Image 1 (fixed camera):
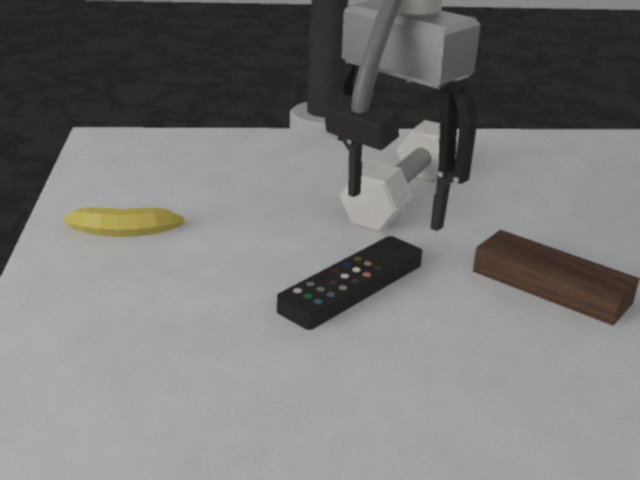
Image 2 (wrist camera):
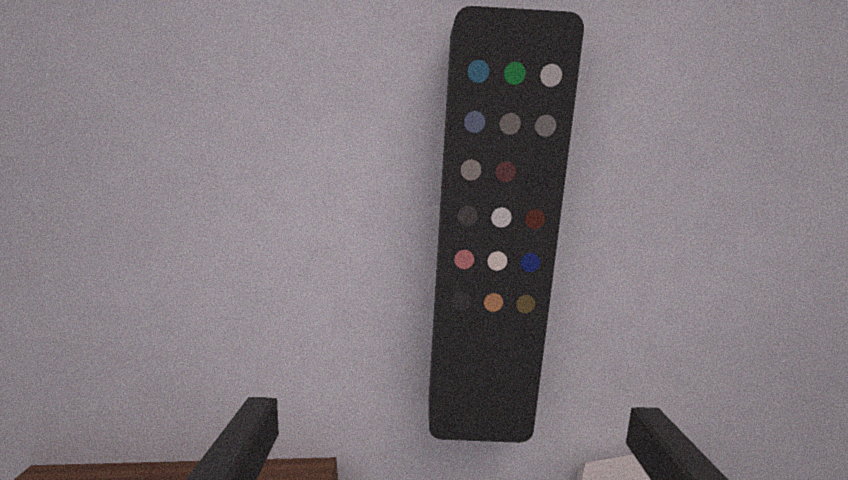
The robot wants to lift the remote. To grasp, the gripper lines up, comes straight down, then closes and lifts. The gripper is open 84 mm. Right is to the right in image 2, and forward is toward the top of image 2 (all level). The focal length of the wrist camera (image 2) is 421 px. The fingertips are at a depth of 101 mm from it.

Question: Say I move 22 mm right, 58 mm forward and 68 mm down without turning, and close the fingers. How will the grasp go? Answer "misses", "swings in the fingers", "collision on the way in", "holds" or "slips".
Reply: holds

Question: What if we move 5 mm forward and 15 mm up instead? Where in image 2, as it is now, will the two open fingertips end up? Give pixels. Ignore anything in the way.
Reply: [251, 442] and [665, 453]

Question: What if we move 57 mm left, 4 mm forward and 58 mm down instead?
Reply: [173, 308] and [401, 315]

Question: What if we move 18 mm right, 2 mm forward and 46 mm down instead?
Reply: [374, 326] and [615, 333]
